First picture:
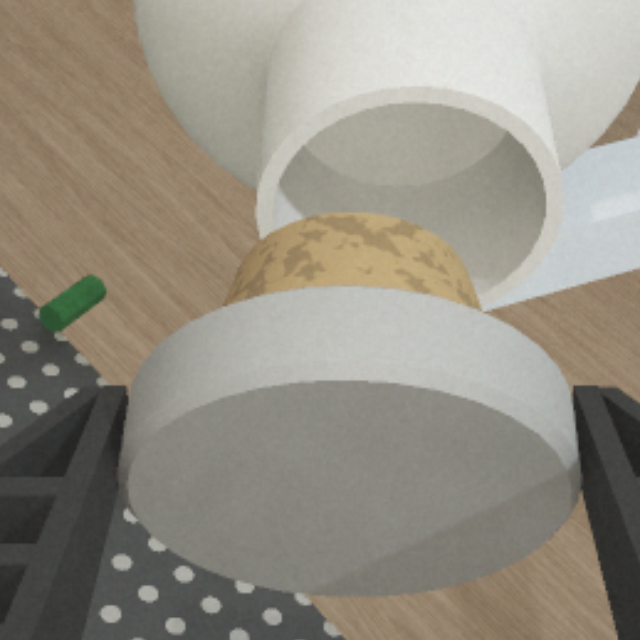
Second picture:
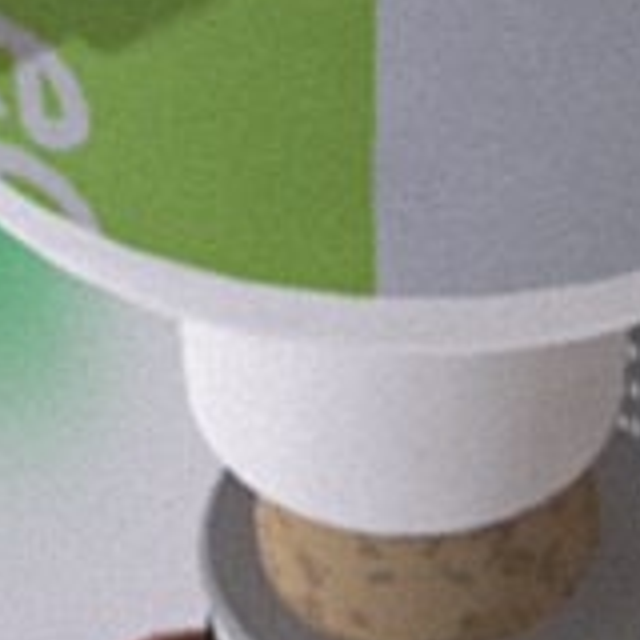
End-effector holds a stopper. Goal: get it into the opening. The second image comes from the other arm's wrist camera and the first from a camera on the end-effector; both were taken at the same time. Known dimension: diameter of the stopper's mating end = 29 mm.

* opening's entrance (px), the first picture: (409, 217)
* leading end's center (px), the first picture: (352, 294)
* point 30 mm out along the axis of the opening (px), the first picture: (421, 437)
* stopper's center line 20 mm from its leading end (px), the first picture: (349, 465)
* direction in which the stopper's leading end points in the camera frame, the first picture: [0.02, -0.81, 0.58]
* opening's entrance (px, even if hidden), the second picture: (405, 366)
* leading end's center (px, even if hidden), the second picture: (412, 408)
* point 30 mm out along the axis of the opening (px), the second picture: (404, 599)
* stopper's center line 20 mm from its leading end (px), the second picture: (433, 554)
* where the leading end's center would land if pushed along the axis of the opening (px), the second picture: (413, 310)
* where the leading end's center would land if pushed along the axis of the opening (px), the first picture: (352, 218)
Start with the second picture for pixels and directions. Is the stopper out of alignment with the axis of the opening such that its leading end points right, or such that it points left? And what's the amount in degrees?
left, 6°
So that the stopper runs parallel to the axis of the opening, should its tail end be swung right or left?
left
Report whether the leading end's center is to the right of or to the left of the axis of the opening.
right
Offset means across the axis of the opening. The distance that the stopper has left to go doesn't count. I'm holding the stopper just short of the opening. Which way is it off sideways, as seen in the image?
Right.
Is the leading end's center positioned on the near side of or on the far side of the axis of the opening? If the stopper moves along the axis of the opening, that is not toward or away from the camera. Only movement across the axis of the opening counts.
far side
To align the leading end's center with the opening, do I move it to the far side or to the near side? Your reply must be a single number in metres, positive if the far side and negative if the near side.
-0.006
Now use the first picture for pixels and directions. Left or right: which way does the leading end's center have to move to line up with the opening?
right
